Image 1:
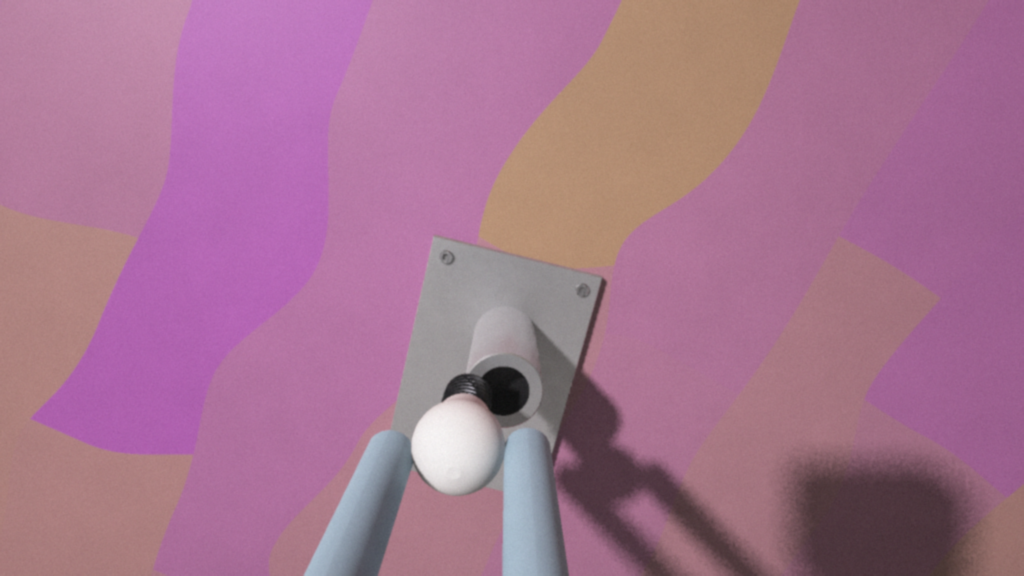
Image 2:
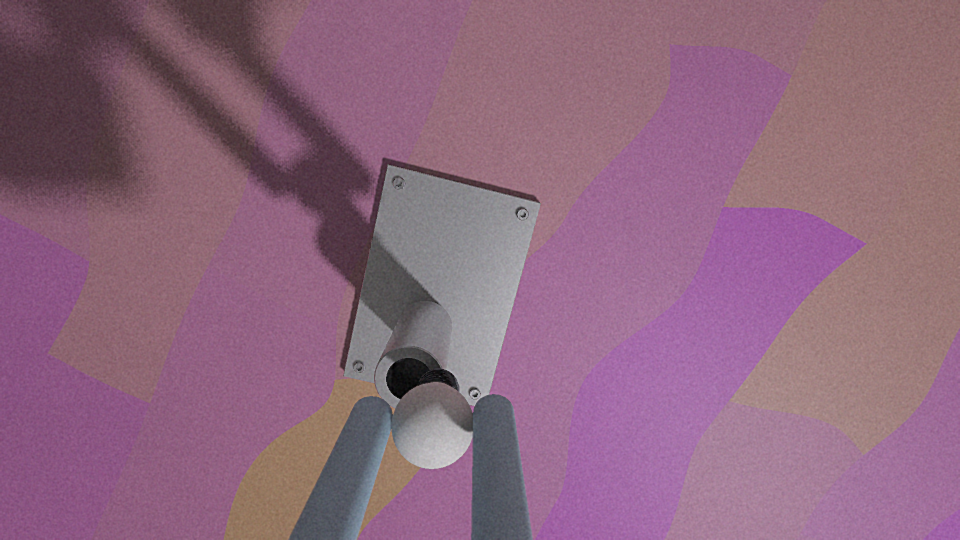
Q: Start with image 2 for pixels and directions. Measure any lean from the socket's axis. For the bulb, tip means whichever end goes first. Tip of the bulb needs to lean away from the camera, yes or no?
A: No
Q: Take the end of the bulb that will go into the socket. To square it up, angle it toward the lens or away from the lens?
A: Toward the lens
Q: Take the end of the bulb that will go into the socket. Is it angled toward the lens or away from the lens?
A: Away from the lens
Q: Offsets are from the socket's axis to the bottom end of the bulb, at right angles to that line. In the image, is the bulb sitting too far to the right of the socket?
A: Yes
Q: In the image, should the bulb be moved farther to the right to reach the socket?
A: No
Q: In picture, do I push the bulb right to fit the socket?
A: No
